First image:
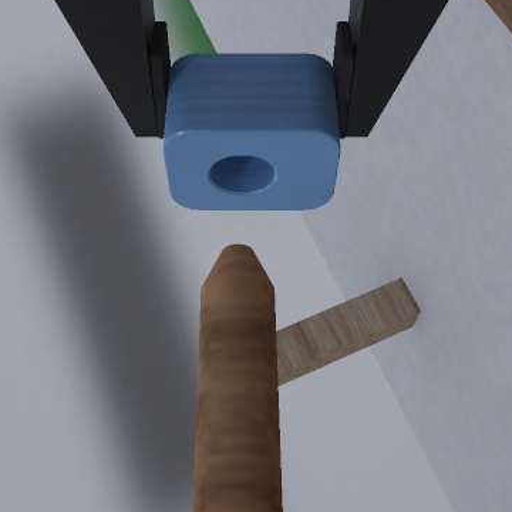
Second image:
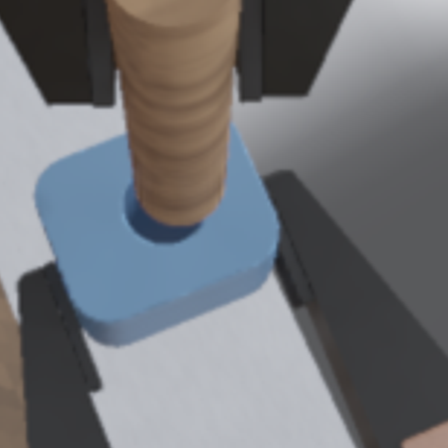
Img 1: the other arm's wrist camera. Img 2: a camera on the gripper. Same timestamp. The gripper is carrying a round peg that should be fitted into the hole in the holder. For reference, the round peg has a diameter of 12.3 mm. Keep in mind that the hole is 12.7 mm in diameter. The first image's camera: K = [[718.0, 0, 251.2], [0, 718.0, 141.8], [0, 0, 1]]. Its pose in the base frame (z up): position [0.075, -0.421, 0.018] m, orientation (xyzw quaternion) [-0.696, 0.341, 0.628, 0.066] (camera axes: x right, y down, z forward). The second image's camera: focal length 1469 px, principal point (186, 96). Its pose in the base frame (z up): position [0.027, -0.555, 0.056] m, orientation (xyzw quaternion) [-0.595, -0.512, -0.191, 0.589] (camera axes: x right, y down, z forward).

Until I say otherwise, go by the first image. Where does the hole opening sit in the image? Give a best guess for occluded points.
(242, 176)
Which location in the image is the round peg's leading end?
(237, 252)
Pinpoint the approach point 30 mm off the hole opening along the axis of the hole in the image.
(241, 322)
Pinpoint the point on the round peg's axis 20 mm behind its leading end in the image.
(237, 364)
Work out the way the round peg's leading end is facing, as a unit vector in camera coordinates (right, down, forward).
[-0.01, -0.77, 0.63]
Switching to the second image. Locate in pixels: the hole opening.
(164, 203)
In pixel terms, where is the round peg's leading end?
(180, 194)
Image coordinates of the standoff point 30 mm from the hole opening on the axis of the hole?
(160, 139)
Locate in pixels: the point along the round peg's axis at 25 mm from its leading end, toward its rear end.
(178, 142)
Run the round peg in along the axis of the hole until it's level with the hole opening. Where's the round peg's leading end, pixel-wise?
(181, 232)
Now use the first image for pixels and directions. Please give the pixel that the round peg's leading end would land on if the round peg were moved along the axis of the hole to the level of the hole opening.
(239, 160)
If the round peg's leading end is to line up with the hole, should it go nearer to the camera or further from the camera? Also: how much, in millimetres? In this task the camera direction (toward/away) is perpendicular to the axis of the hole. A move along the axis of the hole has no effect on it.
5.1 mm further
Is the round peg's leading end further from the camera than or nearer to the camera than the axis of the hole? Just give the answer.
nearer
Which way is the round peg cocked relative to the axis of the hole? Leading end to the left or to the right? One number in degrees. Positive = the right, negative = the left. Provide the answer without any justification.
-1
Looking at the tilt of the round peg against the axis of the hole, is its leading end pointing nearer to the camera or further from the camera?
further
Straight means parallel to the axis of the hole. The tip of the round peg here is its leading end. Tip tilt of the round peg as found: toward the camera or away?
As found, the tip is tilted 2° away from the camera.
